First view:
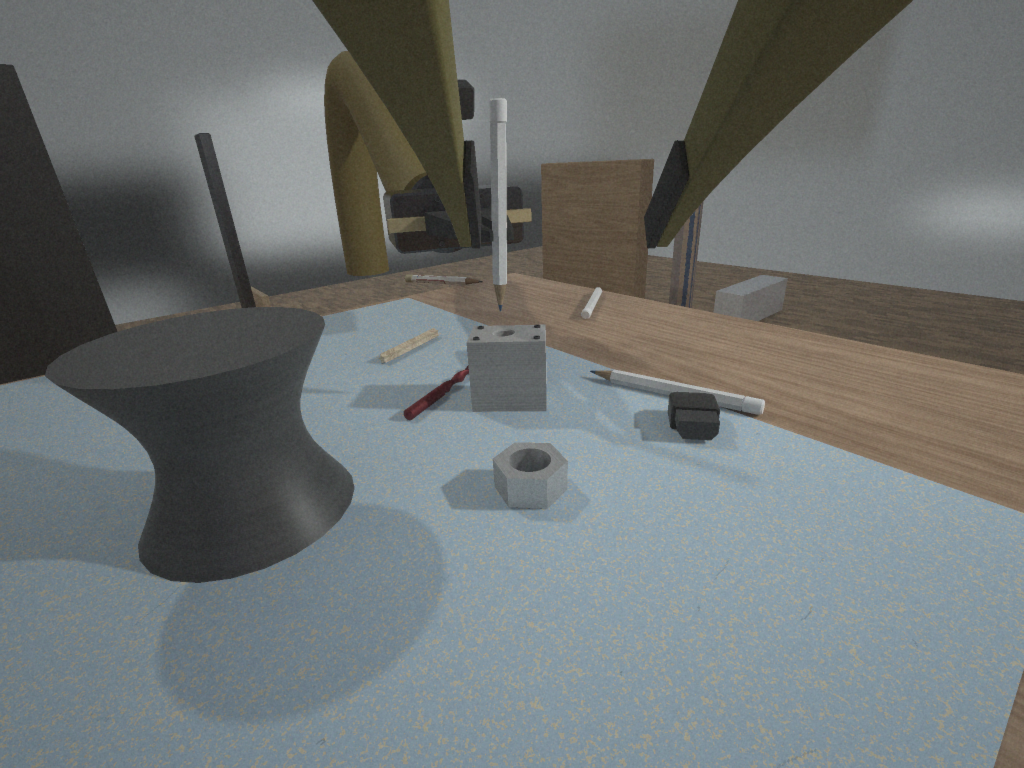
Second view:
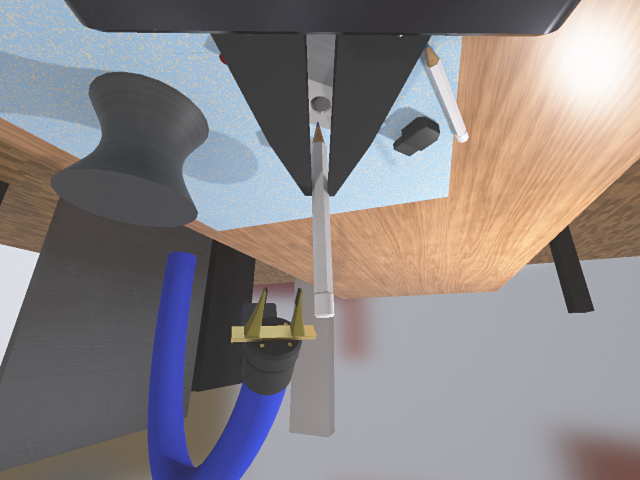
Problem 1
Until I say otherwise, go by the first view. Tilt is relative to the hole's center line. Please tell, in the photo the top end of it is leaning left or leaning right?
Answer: right
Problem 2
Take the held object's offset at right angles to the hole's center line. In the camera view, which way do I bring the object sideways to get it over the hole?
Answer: To the right
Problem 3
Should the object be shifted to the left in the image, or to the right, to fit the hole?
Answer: It should be shifted to the right.
